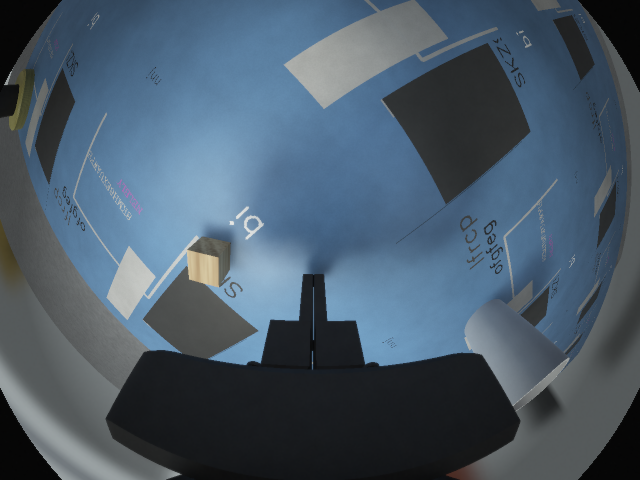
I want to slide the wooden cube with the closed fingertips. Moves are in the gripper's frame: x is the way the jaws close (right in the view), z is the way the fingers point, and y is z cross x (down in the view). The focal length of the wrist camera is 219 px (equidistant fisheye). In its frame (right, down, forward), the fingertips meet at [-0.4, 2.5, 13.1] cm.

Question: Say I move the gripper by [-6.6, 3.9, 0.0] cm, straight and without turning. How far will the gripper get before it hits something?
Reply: All the way

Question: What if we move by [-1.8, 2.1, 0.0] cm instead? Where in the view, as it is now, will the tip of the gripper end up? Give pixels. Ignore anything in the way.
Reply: [285, 307]

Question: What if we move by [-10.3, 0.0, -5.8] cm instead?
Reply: [119, 326]

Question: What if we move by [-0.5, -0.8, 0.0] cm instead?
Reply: [304, 270]
